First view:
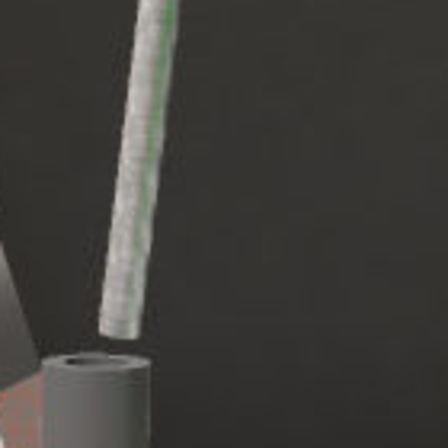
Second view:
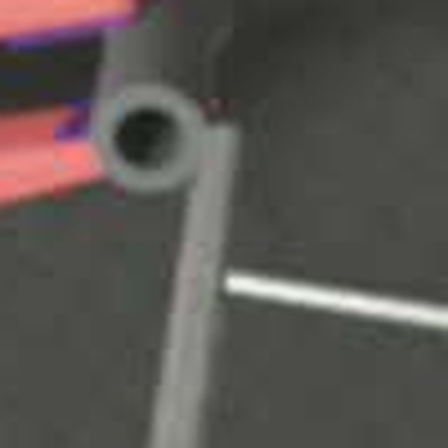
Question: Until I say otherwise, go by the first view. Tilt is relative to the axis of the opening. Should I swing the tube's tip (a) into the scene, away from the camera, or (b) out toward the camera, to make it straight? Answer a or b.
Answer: b
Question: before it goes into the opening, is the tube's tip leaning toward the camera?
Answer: no
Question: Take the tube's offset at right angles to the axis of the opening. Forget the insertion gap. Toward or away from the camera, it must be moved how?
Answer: Toward the camera
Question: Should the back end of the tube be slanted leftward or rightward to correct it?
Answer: It should be slanted leftward.
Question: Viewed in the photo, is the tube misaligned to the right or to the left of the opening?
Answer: Right
